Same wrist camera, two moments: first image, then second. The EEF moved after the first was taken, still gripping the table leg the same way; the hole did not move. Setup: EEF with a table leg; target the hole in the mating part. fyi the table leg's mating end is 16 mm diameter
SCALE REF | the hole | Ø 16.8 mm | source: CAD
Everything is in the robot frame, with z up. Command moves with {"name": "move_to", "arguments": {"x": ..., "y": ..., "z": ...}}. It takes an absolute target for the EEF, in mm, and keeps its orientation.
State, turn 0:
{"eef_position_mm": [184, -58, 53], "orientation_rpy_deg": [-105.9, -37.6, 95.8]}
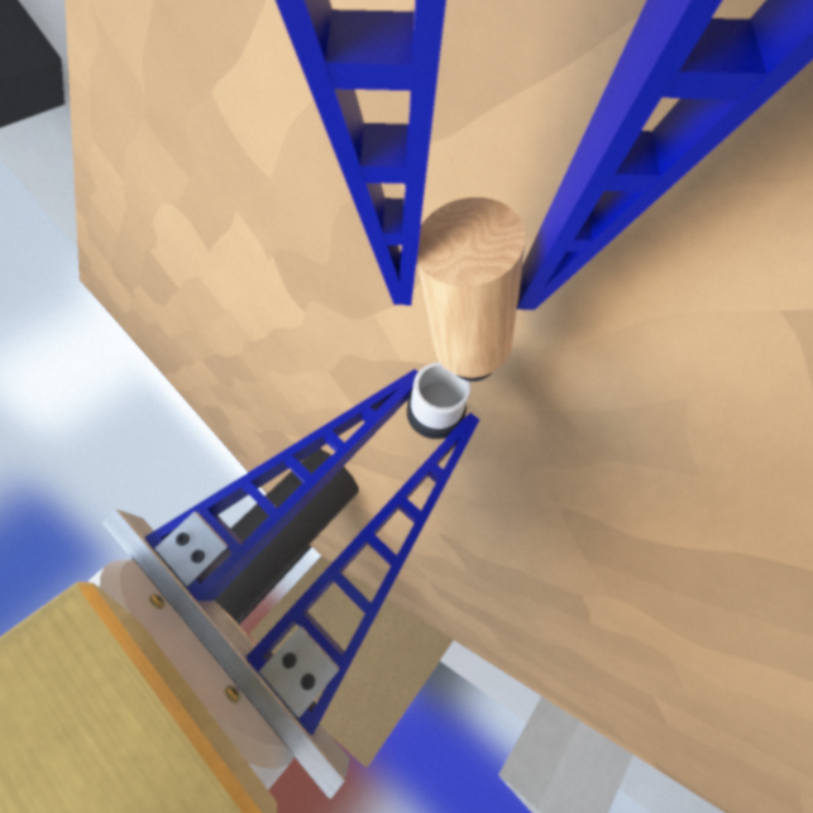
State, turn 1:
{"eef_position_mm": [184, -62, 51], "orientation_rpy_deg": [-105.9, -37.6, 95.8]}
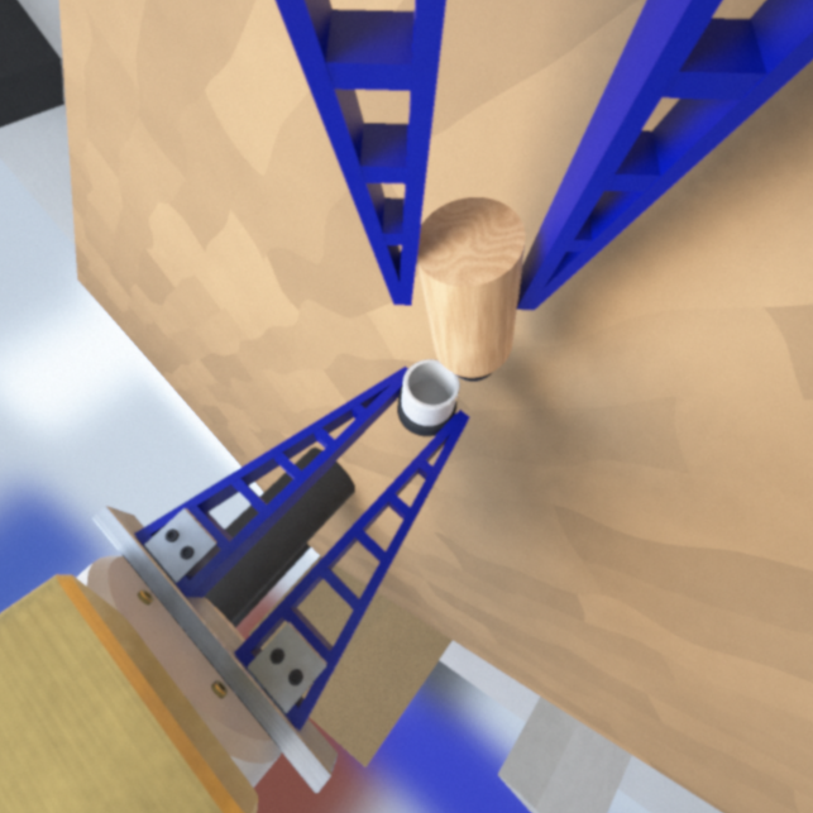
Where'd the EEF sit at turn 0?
[184, -58, 53]
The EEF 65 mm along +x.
{"name": "move_to", "arguments": {"x": 249, "y": -62, "z": 51}}
